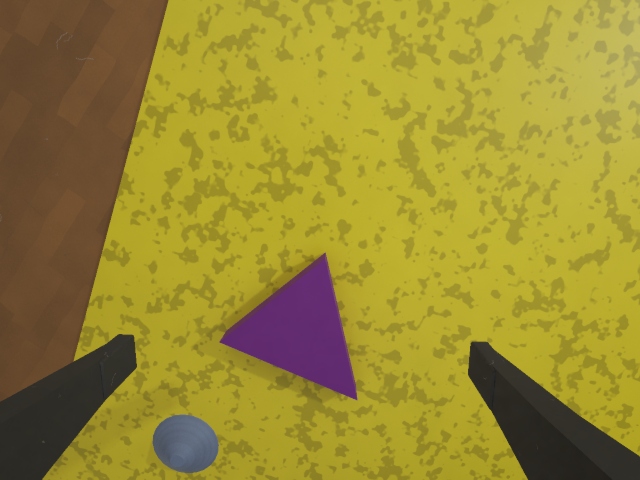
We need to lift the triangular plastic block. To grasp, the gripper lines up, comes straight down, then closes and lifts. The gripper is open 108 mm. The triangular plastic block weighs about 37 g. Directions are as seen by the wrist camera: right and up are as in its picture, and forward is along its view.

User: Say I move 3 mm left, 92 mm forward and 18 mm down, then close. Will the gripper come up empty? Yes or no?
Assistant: No

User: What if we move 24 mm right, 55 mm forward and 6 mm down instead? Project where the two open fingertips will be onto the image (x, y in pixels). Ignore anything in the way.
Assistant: (243, 331) and (475, 335)

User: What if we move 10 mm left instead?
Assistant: (104, 351) and (436, 358)

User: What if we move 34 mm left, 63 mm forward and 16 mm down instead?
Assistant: (126, 348) and (347, 352)

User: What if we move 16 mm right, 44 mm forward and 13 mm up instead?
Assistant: (219, 293) and (466, 298)

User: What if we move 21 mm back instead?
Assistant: (100, 372) and (498, 382)

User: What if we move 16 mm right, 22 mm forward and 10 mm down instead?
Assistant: (203, 360) and (488, 367)

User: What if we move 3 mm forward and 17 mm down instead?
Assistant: (140, 399) and (465, 407)
